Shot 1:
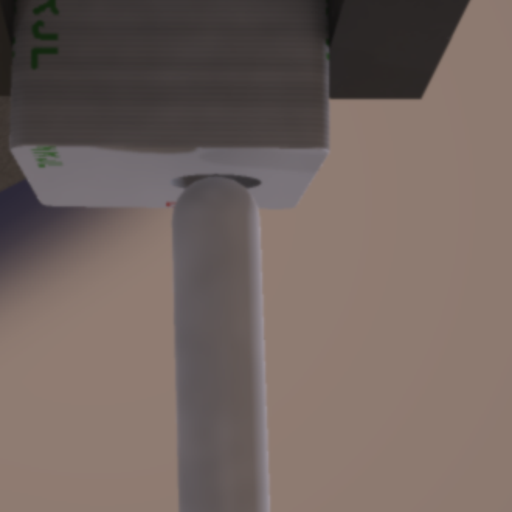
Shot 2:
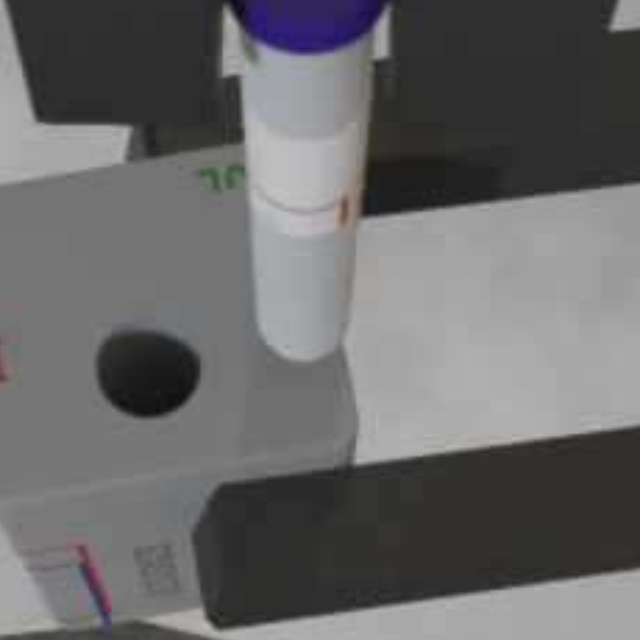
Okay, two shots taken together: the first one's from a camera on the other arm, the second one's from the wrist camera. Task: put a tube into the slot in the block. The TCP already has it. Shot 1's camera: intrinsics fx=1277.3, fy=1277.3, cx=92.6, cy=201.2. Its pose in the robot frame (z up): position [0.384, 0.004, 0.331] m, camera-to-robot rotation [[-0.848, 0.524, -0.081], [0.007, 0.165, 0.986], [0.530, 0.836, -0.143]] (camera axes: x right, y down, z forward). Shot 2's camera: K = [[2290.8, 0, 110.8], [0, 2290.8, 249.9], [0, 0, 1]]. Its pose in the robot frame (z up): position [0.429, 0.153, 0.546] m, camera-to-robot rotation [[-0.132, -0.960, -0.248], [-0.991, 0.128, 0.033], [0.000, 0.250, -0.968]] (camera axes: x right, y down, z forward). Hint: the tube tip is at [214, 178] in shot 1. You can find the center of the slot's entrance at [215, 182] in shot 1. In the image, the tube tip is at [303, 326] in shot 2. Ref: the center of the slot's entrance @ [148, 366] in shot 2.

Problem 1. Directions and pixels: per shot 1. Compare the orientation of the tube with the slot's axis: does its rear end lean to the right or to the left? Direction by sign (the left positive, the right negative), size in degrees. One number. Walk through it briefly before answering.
Tip at [214, 178]
30 mm back along its center line: [222, 456]
If it were straight, that would be at [212, 456]
The difference has a component of 10.0 px to the right
At about 9.49 px/mm, that's 10.0 / 9.49 = 1.1 mm
Its rear end leans asin(1.1 / 30) = 2° that way, so its tip points to the left
Final answer: -2

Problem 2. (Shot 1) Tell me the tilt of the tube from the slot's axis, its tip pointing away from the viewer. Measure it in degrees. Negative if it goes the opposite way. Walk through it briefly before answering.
If it were straight, the tube would be seen about 79° from end-on
It's seen about 80° from end-on
Its rear end leans 80 - 79 = 1° away from the viewer, so its tip points toward the viewer
Final answer: -1

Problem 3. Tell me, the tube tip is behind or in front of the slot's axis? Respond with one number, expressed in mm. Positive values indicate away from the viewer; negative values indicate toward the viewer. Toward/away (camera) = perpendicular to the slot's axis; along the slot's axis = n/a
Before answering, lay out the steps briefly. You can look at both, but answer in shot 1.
Shot 1: tip at [214, 178], slot at [215, 182]
Shot 2: tip at [303, 326], slot at [148, 366]
Let g be the gap along the axis, d the offset away from shot 1's camera, and s the offset to the right in shot 1
s ≈ -0.1 mm
In shot 1 it looks -0.5 mm out along the axis: 0.98 g + 0.18 d = -0.5
In shot 2 it looks 16.8 mm across the axis (right is positive): -1.0 d = 16.8
Solving: g = 2.6 mm, d = -16.8 mm
Final answer: -16.8
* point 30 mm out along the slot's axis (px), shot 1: [213, 430]
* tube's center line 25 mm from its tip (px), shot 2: [304, 259]
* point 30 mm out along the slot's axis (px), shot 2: [130, 280]
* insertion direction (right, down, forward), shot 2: [0.07, 0.32, 0.95]
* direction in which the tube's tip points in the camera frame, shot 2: [0.08, 0.28, 0.96]
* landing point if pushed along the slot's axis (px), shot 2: [303, 332]
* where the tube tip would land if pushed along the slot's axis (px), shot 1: [214, 155]
